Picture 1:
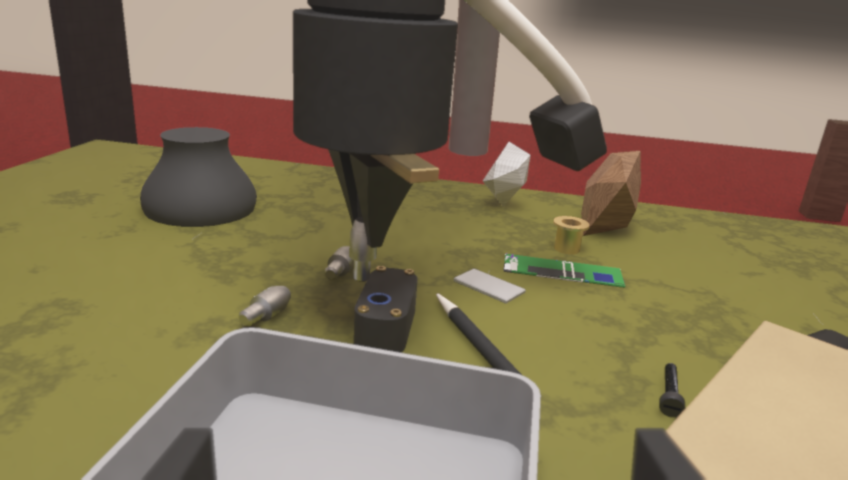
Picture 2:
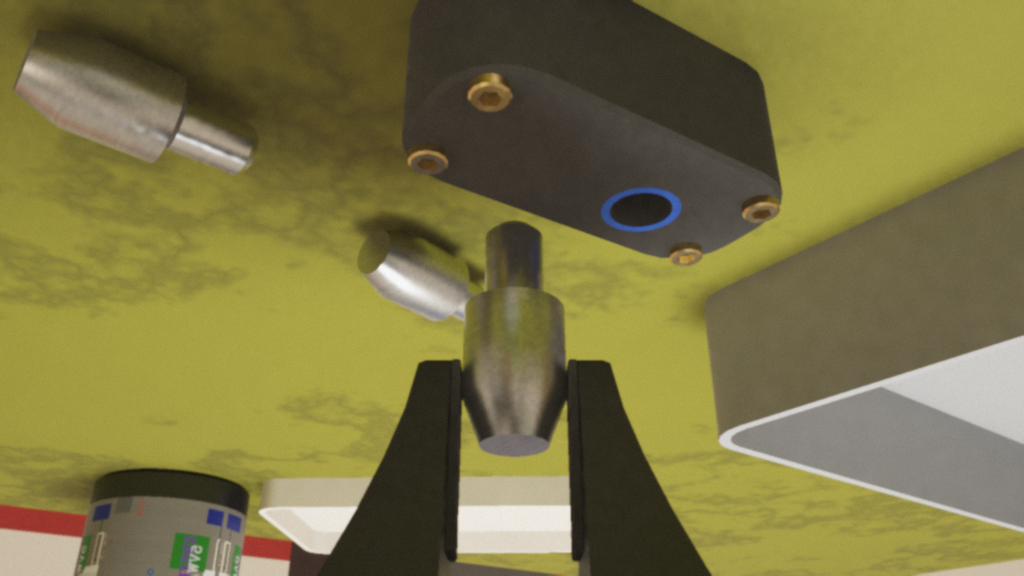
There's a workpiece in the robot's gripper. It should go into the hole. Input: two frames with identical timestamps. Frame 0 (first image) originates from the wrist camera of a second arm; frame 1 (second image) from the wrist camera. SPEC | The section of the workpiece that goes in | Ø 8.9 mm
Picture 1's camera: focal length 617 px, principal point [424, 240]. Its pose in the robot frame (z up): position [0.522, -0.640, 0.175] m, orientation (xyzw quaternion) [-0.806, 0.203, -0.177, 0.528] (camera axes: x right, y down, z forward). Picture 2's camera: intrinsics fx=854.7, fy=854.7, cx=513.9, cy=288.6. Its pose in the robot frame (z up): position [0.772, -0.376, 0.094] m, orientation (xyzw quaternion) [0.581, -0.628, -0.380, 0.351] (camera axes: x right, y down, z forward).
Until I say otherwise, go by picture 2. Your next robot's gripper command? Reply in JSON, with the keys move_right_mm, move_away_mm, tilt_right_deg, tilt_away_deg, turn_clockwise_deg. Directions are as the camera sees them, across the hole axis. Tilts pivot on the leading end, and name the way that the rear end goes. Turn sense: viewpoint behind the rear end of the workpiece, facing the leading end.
{"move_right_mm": 19.8, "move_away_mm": -0.8, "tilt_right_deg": 0, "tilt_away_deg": 1, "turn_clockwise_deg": 0}

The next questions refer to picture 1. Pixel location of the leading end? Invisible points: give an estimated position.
[361, 279]

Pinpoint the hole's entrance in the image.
[379, 298]

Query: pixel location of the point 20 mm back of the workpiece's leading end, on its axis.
[363, 245]

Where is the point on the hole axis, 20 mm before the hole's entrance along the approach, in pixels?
[381, 264]

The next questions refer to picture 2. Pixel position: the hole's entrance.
[641, 210]

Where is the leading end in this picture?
[514, 231]

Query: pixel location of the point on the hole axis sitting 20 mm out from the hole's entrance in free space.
[650, 327]

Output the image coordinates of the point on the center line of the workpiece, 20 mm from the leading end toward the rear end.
[514, 347]

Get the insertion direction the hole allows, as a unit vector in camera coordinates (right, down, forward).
[0.00, -0.89, 0.46]

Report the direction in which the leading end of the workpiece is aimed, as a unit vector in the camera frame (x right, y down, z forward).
[0.00, -0.88, 0.48]

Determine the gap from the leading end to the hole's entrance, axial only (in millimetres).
2.3

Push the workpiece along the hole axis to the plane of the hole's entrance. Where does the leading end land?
[514, 218]

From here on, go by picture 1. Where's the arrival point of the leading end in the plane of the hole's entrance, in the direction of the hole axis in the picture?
[361, 283]
